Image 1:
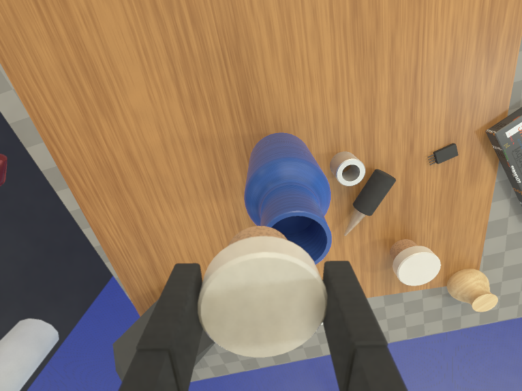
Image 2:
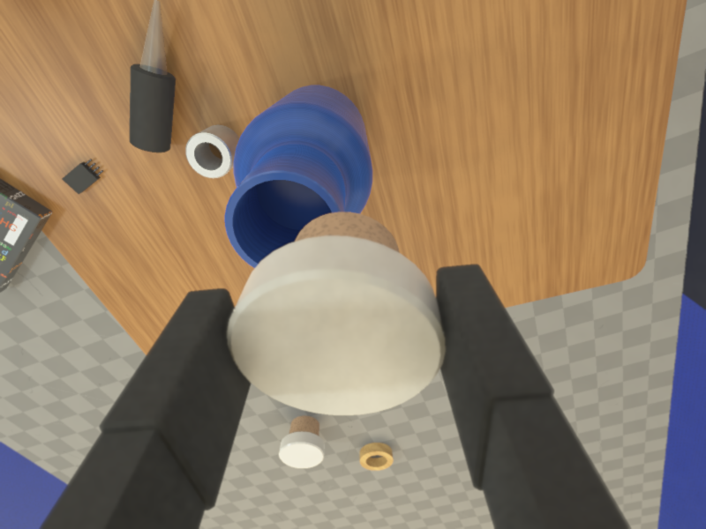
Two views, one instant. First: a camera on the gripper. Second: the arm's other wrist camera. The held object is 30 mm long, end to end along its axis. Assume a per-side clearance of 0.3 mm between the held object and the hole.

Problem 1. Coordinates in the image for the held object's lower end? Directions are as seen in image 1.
[258, 255]
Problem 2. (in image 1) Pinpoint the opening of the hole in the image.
[296, 242]
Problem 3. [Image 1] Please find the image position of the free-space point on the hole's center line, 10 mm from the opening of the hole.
[298, 256]
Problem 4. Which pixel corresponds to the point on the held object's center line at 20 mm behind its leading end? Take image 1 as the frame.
[261, 287]
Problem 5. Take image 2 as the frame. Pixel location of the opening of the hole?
[284, 229]
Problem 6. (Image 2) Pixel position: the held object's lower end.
[346, 259]
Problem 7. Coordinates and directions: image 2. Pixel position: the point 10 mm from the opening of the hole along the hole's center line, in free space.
[278, 246]
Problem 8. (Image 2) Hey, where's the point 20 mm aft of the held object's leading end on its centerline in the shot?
[339, 317]
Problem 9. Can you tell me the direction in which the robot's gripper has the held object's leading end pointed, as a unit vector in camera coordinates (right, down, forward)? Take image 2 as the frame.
[0.04, -0.60, 0.80]
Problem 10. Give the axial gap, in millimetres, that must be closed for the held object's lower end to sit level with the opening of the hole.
13.4 mm
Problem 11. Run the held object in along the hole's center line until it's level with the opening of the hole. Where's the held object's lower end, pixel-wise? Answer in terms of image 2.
[346, 235]
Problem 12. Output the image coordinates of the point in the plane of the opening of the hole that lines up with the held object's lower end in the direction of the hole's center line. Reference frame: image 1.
[259, 236]
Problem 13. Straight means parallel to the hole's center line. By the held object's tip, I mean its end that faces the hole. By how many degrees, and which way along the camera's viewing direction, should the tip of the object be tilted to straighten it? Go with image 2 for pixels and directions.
6° away from the camera
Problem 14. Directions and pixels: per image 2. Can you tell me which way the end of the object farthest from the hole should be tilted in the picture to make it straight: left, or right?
Right
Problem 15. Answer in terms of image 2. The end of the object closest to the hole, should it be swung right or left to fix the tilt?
It should be swung left.
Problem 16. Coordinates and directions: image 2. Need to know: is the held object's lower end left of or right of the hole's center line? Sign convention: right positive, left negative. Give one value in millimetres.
17.1
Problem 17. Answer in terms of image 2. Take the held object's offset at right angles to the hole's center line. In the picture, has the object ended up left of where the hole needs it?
No
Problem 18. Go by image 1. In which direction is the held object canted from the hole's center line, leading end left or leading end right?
Left
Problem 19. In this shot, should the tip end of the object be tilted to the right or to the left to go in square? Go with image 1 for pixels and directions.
It should be tilted to the right.
